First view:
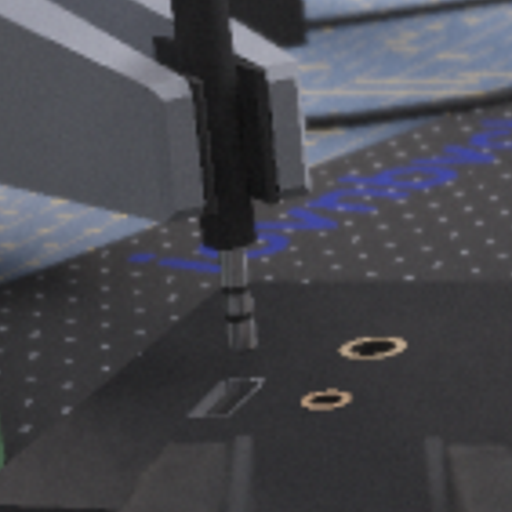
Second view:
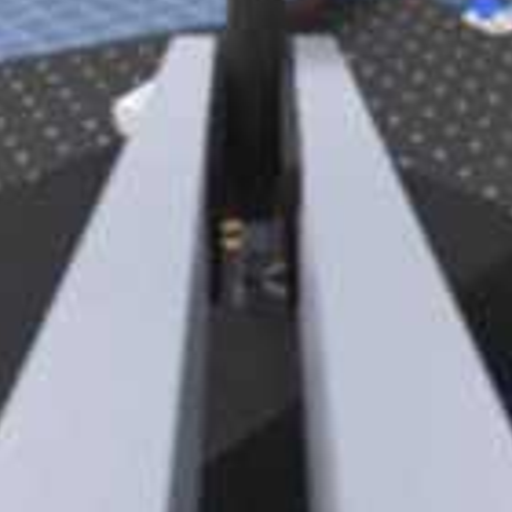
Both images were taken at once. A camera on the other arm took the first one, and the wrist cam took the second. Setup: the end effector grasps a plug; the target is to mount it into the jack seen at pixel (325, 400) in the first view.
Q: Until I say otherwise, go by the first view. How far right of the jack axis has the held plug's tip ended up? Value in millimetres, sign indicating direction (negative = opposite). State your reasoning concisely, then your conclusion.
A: Leading end at (244, 350), jack at (325, 400)
Gap along the axis ≈ 1.5 mm
Pushed straight in, it lands at (245, 361)
Its miss has a component of 75.7 px left
Scale that way ≈ 8.27 px/mm
Offset = 75.7 / 8.27 = 9.2 mm
Final answer: -9.2
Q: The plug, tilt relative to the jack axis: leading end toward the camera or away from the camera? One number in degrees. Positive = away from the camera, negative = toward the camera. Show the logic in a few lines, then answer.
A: If it were straight, the plug would be seen about 72° from end-on
It's seen about 72° from end-on
Its top leans 72 - 72 = 0°
Final answer: 0
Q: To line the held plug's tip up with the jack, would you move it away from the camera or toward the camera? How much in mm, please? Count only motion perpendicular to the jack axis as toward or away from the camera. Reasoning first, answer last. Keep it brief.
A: The first view: leading end at (244, 350), jack at (325, 400)
The second view: leading end at (249, 305), jack at (237, 234)
Let g be the gap along the axis, d the offset away from the first view's camera, and s the offset to the right in the first view
s ≈ -9.2 mm
In the first view it looks 7.3 mm out along the axis: 0.94 g + 0.34 d + 0.01 s = 7.3
In the second view it looks -9.0 mm out along the axis: 0.85 g - 0.48 d + 0.2 s = -9.0
Solving: g = 1.5 mm, d = 17.6 mm
Final answer: toward, 17.6 mm
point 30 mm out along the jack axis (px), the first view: (299, 148)
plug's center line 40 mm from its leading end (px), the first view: (202, 29)
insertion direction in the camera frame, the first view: [0.10, 0.93, 0.34]
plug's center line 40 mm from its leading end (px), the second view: (255, 16)
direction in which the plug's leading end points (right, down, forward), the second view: [-0.02, 0.93, 0.37]
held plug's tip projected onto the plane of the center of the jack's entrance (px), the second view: (249, 315)
